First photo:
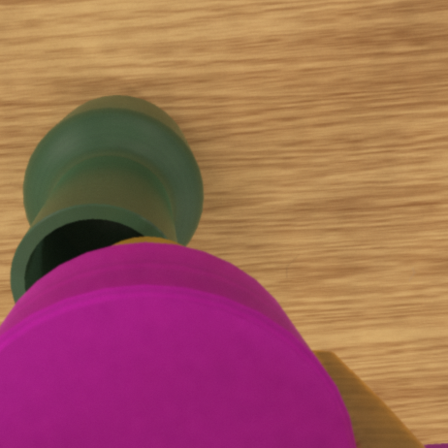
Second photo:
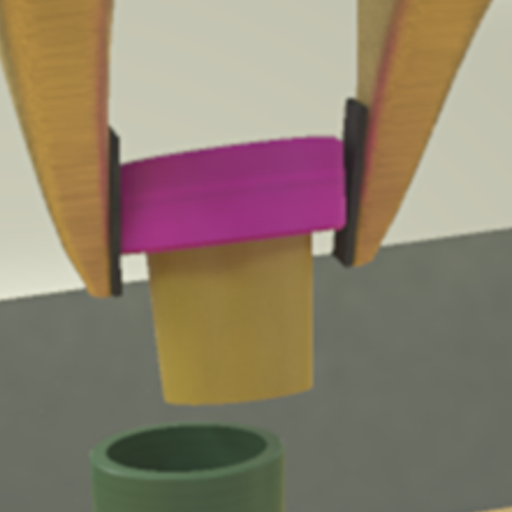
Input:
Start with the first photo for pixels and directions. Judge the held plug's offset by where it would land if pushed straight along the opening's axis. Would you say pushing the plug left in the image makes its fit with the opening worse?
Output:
No
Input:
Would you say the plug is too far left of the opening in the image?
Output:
No
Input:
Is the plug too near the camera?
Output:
Yes
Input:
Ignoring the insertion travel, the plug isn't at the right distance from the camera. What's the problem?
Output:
It's too close to the camera.
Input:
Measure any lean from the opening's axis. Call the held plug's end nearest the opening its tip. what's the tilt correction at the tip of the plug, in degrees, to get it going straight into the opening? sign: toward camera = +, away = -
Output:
+8°
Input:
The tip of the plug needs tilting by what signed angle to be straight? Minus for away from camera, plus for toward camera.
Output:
+8°
